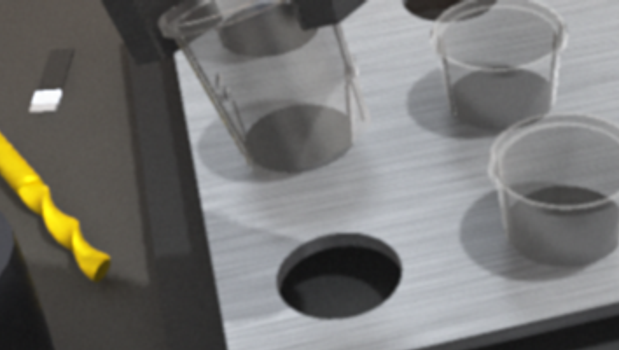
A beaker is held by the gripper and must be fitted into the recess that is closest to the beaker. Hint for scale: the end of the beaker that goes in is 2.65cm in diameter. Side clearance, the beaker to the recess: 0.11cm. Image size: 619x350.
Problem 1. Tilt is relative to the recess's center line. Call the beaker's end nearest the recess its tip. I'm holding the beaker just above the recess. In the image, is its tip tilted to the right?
Yes
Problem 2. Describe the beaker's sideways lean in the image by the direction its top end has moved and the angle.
Left, 12°
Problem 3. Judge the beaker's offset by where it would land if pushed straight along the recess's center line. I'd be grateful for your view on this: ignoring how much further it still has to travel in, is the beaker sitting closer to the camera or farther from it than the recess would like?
farther
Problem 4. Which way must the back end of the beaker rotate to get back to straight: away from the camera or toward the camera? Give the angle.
Toward the camera, 18°
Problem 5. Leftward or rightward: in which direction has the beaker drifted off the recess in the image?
Leftward
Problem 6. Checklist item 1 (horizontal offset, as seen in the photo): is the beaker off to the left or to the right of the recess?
Left
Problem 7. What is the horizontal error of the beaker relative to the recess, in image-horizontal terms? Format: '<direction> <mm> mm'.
left 1 mm
